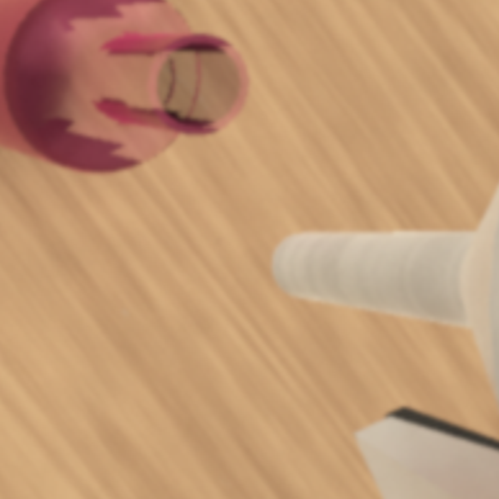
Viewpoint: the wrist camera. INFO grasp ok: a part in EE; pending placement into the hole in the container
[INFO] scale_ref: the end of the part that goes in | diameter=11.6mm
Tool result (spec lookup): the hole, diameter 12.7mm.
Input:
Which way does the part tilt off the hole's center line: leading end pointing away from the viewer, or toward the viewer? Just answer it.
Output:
toward
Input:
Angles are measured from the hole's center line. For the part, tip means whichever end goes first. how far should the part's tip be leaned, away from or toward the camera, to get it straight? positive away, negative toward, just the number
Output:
+3°
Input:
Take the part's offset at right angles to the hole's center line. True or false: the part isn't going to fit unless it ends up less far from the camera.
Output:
True
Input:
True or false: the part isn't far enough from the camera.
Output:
False
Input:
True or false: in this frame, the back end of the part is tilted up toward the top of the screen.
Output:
True
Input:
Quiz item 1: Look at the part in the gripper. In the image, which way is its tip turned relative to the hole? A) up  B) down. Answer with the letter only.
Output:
B
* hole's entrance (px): (198, 84)
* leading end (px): (302, 265)
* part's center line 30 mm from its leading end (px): (444, 277)
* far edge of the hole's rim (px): (238, 94)
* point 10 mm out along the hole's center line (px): (227, 87)
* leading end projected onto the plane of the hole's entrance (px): (274, 255)
